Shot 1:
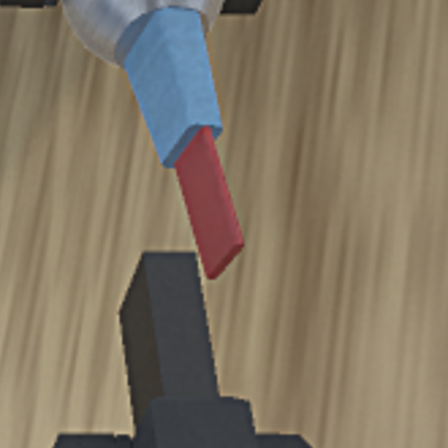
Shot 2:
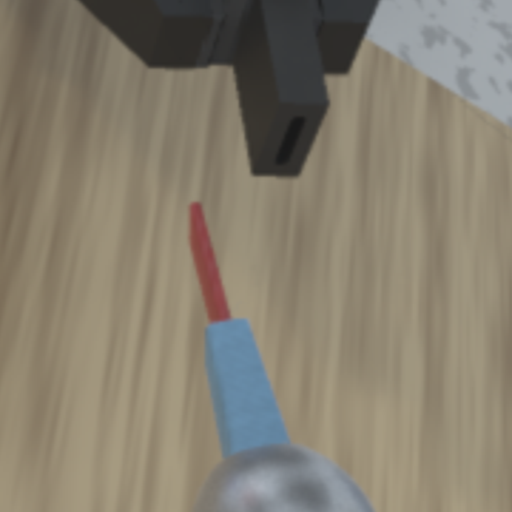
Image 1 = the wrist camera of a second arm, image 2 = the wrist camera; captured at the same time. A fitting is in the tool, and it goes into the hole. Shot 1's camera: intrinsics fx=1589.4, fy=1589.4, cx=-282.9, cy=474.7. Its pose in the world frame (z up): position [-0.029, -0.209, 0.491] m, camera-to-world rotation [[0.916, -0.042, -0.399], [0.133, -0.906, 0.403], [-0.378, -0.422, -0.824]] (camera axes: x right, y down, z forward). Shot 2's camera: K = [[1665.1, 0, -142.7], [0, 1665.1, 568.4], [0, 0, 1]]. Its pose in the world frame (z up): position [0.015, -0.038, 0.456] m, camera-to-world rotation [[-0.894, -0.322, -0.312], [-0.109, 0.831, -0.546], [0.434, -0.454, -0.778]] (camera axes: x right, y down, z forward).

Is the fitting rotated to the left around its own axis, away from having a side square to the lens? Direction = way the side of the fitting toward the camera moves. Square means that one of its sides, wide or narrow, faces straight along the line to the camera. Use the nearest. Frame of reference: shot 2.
No
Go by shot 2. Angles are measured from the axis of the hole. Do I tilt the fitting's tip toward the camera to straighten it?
No.
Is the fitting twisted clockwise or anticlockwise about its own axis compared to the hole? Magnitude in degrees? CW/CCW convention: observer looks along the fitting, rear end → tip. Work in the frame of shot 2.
13° anticlockwise
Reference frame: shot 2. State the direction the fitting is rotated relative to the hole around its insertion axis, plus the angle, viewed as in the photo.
counterclockwise, 13°
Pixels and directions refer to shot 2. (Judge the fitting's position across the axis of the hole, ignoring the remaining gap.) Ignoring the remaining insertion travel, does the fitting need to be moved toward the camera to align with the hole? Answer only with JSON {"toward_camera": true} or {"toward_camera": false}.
{"toward_camera": true}
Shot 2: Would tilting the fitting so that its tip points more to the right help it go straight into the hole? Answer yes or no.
yes
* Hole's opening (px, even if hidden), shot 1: (156, 282)
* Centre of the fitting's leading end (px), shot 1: (225, 262)
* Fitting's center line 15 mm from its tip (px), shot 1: (183, 118)
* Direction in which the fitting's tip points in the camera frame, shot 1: [0.09, 0.88, -0.47]
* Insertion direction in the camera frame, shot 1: [0.00, 0.88, -0.47]
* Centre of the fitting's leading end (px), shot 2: (194, 221)
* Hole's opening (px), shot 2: (289, 141)
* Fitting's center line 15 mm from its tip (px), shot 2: (234, 375)
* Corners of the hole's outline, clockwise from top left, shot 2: (292, 116), (307, 117), (287, 165), (272, 164)
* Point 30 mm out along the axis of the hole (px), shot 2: (349, 459)
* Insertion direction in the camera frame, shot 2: [-0.02, -0.87, 0.48]
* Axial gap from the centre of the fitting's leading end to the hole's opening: 5 mm
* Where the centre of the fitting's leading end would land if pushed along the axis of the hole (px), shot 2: (187, 175)
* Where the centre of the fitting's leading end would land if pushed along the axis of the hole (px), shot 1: (234, 313)
